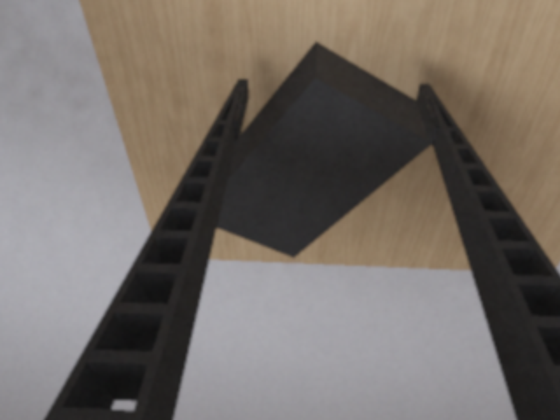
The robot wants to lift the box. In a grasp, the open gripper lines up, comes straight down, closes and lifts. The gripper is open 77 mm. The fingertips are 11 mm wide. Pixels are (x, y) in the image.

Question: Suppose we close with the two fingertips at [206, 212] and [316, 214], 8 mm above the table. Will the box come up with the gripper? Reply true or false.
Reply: false
